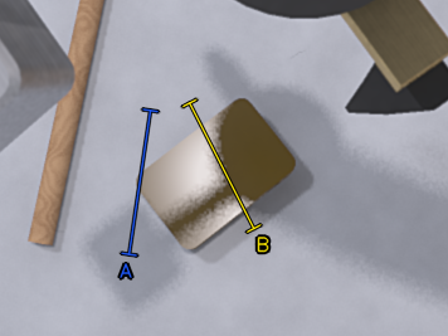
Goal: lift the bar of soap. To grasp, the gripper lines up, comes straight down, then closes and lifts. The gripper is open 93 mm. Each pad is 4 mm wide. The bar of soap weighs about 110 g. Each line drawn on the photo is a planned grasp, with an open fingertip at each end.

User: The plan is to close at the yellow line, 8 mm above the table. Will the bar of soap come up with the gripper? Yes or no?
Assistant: Yes
